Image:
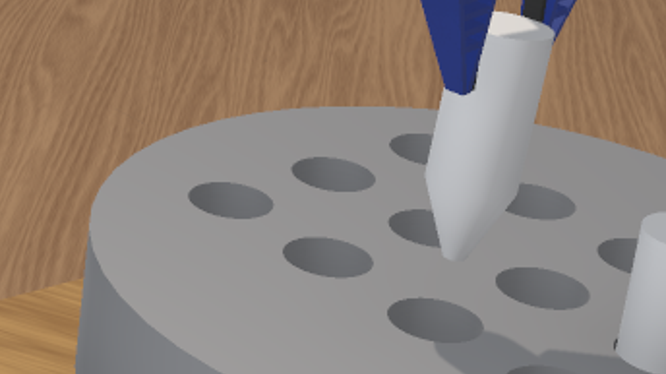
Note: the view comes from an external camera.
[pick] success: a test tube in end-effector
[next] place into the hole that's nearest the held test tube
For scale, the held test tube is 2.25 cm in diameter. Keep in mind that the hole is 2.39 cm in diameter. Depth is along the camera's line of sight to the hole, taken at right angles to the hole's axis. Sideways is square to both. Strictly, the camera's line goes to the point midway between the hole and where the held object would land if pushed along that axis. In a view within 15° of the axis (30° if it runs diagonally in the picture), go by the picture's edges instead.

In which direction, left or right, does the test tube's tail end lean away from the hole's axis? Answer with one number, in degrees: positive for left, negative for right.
-3
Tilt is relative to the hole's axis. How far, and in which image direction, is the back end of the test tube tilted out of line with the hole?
3° to the right
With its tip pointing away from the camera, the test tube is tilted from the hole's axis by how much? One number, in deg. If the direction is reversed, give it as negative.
-4
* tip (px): [453, 256]
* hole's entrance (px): [435, 320]
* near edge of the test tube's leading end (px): [453, 260]
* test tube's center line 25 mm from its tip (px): [474, 166]
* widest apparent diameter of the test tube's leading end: 23 px
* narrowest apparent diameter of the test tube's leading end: 8 px
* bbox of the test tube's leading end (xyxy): [442, 252, 465, 261]
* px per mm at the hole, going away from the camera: 1.8
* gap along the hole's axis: 18.7 mm
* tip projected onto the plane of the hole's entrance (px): [442, 321]
